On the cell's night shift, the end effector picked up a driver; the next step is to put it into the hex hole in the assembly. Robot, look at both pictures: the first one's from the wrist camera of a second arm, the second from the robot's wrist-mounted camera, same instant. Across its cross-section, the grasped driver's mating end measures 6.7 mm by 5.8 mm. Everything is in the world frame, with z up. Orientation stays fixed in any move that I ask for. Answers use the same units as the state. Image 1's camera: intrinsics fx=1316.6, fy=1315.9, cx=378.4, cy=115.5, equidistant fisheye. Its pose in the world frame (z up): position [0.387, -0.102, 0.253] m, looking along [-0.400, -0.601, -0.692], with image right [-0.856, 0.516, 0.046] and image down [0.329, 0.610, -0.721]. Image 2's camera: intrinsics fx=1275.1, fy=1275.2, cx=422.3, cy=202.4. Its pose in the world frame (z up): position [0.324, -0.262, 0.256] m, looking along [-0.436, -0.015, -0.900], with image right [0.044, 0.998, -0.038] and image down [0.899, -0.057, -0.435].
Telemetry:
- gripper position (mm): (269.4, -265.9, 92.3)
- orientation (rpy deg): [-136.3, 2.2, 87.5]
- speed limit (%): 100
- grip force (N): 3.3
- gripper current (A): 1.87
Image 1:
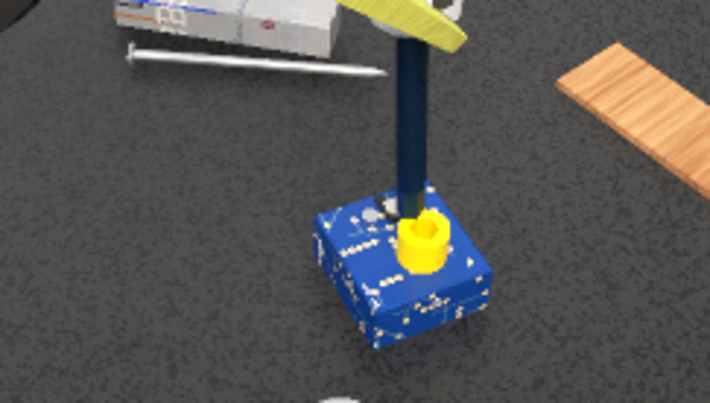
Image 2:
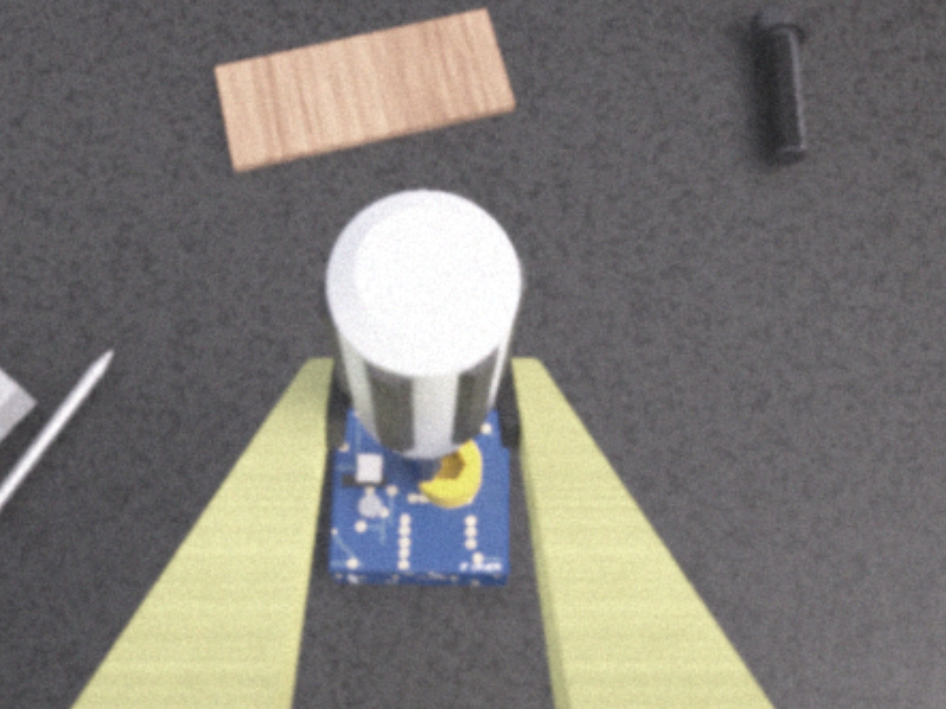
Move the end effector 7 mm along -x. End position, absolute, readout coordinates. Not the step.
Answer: (262.4, -265.9, 92.3)

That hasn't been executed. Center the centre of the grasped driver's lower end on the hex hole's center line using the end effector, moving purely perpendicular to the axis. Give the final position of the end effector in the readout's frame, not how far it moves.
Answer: (268.2, -261.4, 92.3)
